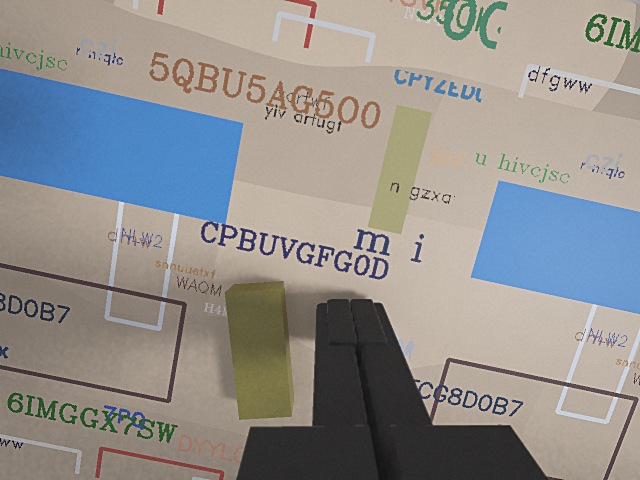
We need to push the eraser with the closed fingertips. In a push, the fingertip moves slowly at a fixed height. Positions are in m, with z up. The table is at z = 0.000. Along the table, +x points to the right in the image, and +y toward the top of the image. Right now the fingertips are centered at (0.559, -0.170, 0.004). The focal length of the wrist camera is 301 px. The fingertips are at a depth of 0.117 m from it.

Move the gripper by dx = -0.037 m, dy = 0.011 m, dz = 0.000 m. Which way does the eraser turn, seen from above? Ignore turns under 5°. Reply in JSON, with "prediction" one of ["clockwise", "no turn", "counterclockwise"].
{"prediction": "counterclockwise"}
